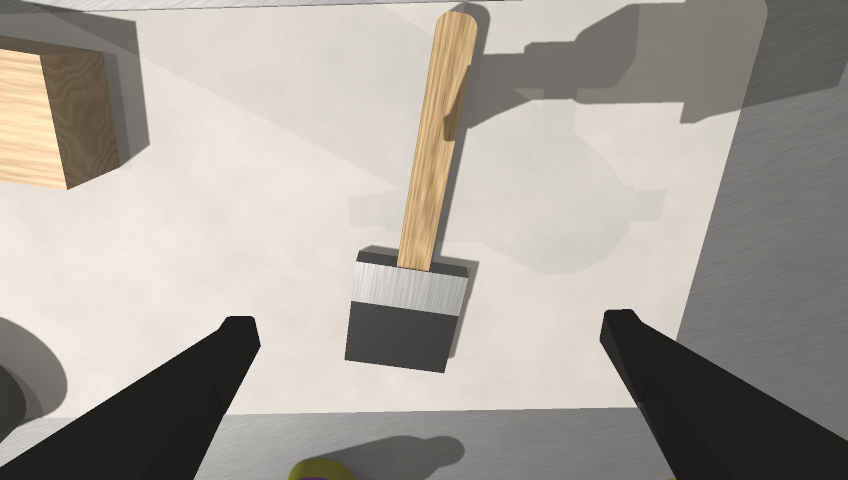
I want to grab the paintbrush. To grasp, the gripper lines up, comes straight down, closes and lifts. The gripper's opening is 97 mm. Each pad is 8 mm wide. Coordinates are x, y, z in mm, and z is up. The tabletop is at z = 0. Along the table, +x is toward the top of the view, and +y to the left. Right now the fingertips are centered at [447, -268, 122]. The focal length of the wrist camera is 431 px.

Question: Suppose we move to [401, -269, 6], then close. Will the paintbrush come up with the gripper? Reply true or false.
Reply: true
